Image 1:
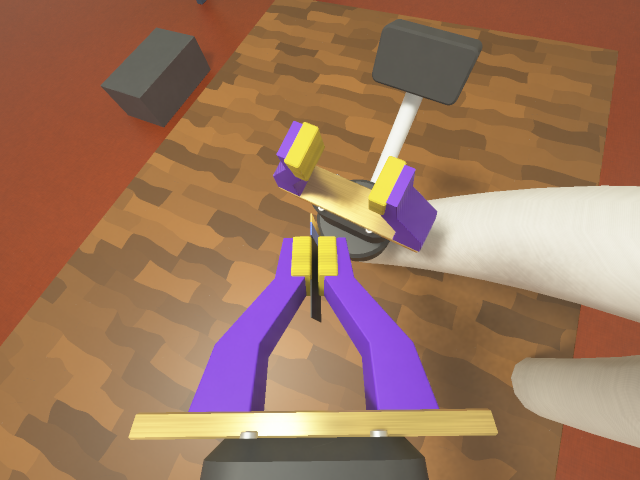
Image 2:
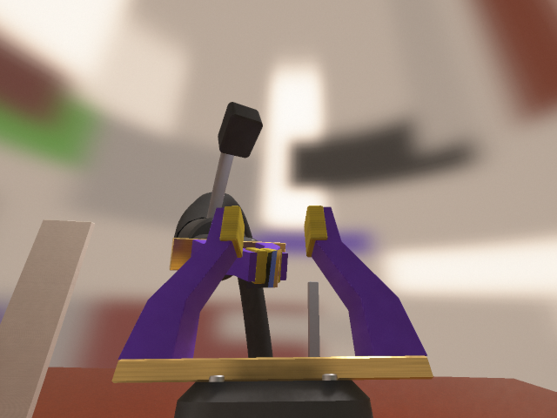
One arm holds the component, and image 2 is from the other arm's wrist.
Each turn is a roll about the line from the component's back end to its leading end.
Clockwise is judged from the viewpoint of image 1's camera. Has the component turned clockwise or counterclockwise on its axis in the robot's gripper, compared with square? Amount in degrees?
11° counterclockwise
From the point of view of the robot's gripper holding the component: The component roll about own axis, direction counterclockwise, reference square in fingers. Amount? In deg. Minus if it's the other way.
+11
